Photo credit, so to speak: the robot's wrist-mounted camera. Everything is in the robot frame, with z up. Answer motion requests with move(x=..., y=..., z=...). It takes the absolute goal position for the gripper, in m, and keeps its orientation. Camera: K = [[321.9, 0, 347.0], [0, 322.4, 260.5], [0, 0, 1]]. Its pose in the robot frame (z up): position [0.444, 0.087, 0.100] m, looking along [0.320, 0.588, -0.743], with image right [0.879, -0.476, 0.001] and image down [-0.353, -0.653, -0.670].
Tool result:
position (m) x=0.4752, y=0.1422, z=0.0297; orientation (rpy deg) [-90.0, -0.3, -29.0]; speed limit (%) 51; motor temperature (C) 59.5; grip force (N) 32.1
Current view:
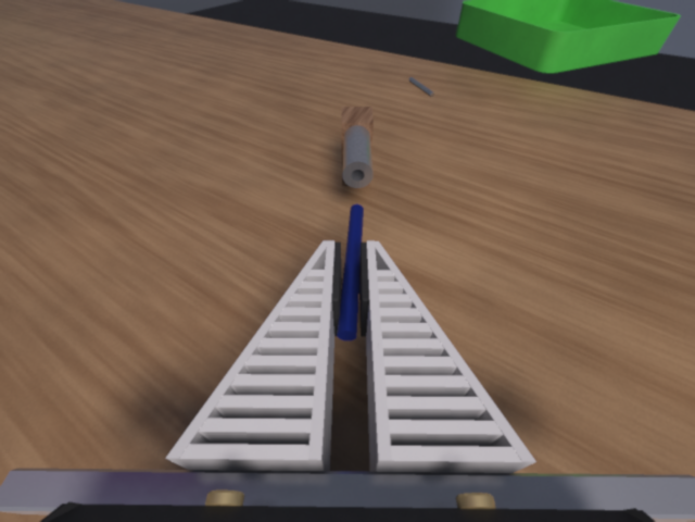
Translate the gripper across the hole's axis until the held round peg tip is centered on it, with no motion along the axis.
move(x=0.4758, y=0.1419, z=0.0272)
